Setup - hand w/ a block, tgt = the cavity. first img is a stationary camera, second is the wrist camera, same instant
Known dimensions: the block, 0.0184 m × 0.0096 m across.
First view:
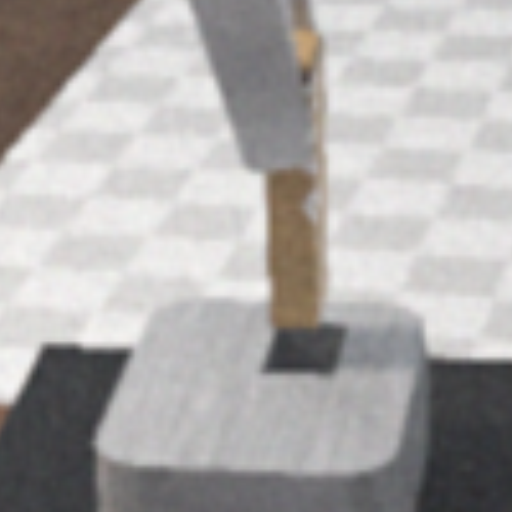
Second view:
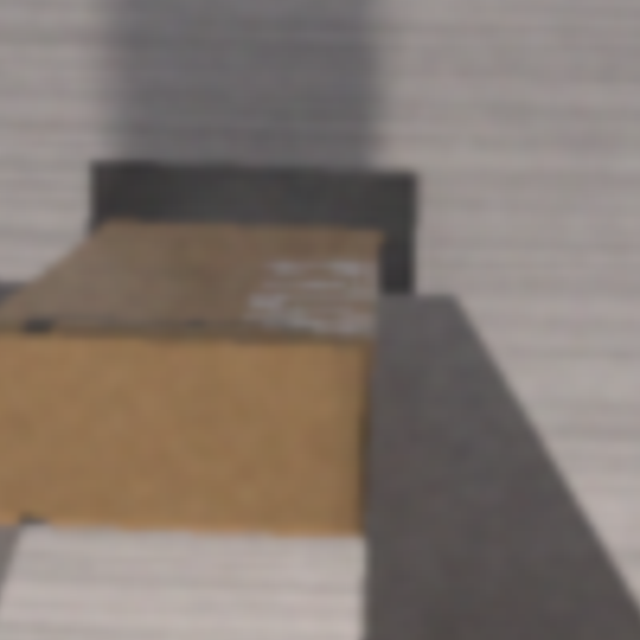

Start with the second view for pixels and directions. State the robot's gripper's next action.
It's lined up and straight, so push it straight in.
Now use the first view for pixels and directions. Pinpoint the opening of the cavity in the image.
(305, 348)
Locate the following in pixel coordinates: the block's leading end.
(299, 308)
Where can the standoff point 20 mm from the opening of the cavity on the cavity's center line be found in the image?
(302, 256)
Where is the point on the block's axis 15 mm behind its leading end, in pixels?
(297, 239)
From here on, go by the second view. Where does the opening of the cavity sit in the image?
(250, 268)
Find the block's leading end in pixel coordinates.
(242, 295)
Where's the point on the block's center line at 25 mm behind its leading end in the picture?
(216, 345)
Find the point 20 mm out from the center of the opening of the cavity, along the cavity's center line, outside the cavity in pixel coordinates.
(232, 302)
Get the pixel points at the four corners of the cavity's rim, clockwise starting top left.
(89, 158), (419, 171), (411, 377), (83, 363)
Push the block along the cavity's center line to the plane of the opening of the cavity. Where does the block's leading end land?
(249, 281)
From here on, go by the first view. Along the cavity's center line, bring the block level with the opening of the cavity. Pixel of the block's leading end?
(300, 347)
